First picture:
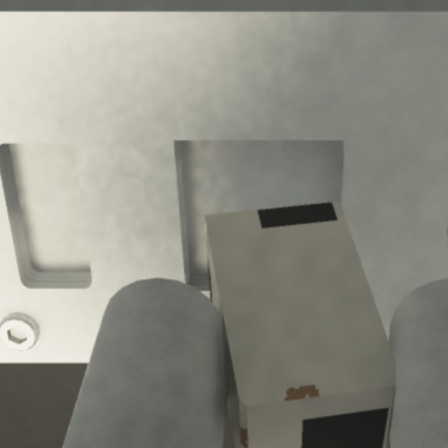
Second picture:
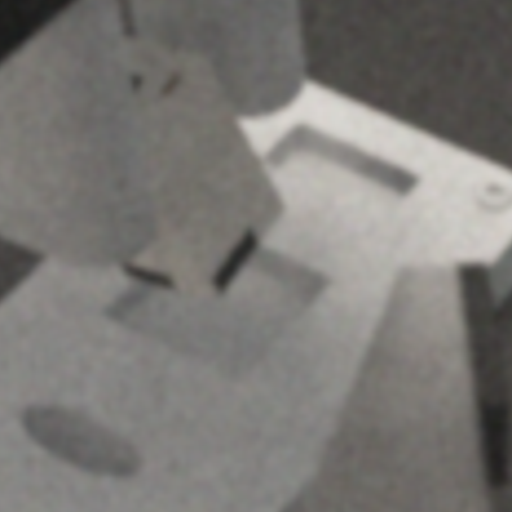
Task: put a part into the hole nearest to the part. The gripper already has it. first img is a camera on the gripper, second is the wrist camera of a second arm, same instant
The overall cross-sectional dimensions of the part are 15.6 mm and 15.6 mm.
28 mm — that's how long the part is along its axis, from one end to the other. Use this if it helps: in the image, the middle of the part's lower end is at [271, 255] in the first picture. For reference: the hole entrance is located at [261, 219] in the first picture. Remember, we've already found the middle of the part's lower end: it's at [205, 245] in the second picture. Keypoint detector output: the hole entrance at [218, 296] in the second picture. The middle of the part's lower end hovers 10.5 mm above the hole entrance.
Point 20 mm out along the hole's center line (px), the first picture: [253, 291]
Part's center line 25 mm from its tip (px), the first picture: [313, 418]
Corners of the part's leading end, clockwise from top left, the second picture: [194, 192], [281, 213], [218, 300], [130, 276]
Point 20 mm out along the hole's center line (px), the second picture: [212, 180]
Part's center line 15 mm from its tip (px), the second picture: [156, 160]
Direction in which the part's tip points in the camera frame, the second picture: [0.33, 0.66, 0.68]
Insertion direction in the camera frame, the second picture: [-0.01, 0.70, 0.71]
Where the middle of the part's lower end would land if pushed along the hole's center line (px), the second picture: [209, 304]
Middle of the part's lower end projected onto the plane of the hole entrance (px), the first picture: [274, 220]
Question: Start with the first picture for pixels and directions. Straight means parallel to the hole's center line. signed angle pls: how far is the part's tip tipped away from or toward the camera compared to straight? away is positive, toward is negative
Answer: -16°
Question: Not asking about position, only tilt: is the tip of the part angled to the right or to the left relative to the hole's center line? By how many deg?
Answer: Left, 13 degrees
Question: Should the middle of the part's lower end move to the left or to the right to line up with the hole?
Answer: Left
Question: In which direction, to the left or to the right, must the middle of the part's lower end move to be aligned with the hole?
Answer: Left
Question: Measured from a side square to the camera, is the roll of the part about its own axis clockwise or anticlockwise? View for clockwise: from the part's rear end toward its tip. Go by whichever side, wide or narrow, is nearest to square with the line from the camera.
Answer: Clockwise
